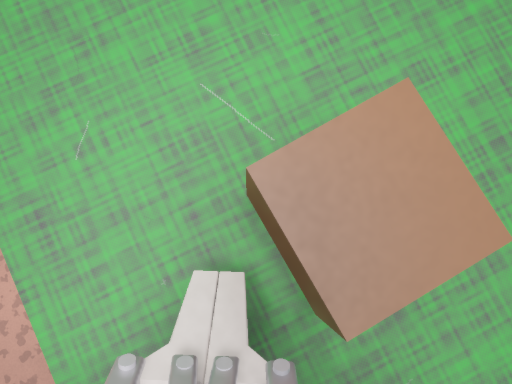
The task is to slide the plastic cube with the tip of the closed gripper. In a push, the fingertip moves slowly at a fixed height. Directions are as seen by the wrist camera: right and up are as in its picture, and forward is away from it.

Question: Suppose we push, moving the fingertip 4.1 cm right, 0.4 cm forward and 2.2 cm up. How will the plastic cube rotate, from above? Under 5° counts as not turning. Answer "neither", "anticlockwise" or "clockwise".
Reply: neither
